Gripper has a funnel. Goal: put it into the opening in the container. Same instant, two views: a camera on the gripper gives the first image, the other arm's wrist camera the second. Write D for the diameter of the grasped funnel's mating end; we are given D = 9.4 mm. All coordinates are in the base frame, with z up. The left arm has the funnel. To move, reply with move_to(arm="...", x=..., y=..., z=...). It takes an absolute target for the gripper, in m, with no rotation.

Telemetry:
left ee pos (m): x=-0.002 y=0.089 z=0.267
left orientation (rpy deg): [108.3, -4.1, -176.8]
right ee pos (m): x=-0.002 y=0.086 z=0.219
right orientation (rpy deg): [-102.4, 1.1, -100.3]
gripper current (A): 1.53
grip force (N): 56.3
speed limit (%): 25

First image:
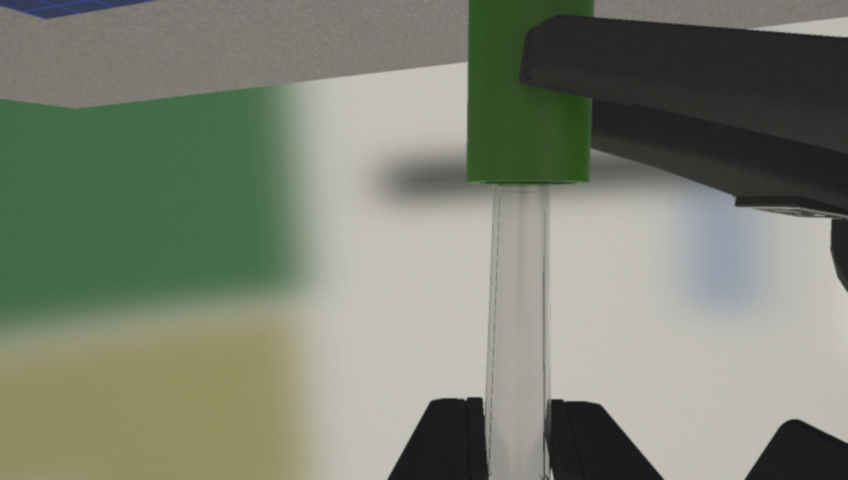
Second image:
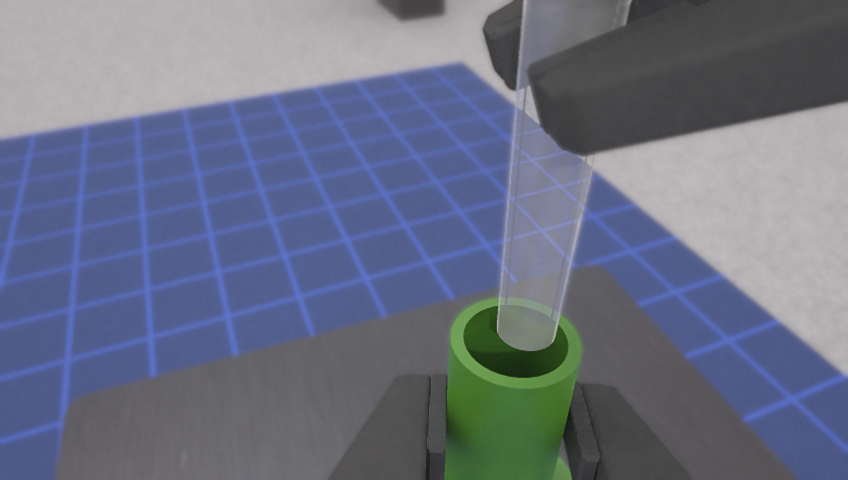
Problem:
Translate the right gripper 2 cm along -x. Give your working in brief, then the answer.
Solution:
Now at x=-0.002 y=0.086 z=0.219
Move by x=-0.020 y=0.000 z=0.000
x: -0.002 - 0.020 = -0.022
y: 0.086 + 0.000 = 0.086
z: 0.219 + 0.000 = 0.219
So: move_to(arm="right", x=-0.022, y=0.086, z=0.219)
